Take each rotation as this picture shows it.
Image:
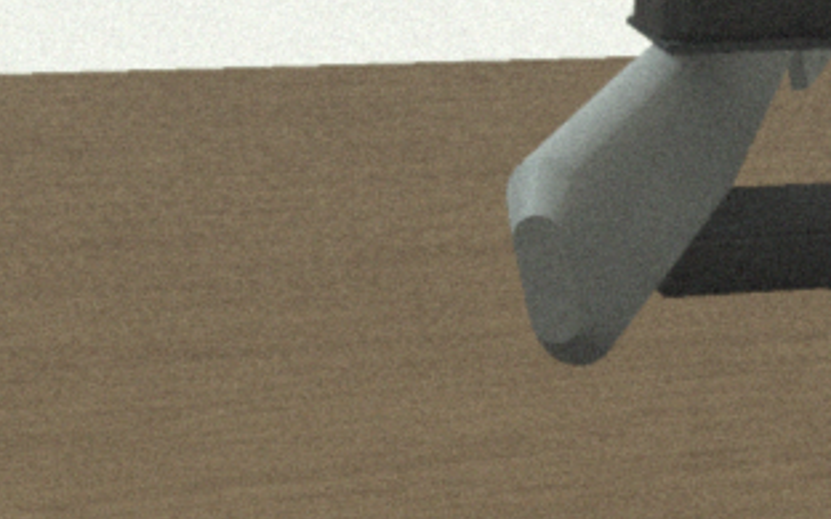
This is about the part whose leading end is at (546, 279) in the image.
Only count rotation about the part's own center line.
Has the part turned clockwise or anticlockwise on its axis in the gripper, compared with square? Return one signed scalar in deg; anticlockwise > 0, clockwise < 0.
15.1
